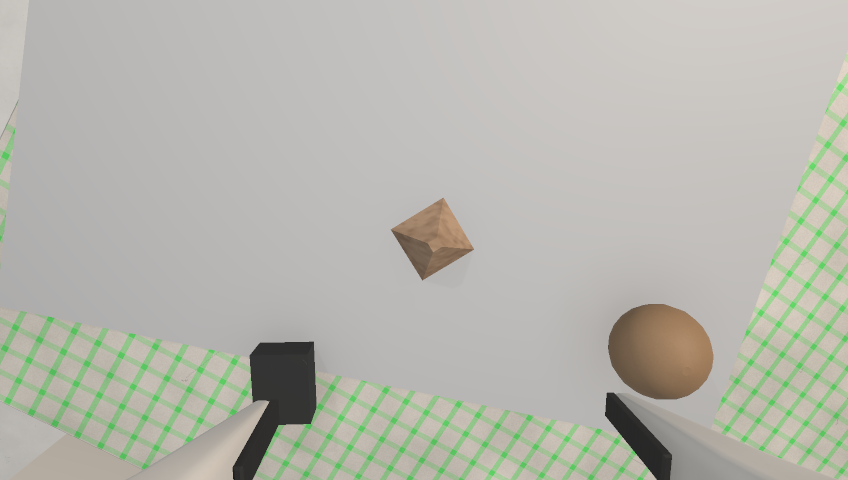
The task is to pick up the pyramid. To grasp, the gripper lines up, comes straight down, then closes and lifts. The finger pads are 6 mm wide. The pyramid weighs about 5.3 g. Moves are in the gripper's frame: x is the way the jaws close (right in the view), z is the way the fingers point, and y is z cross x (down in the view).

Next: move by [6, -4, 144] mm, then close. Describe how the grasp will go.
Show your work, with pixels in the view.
Open fingertips: [359, 264] and [502, 263]
Their height above the table: 11 mm
Way in: clear.
The fingers overlap it by 3 mm from their tips.
They meet a corner or a slope.
That's too steep for friction to hold.
Answer: It slips out of the fingers as they lift.

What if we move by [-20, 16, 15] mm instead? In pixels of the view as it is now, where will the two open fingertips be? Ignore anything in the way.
[222, 435] and [507, 428]

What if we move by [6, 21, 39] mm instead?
[330, 407] and [567, 401]

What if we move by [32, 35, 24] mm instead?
[413, 473] and [666, 466]
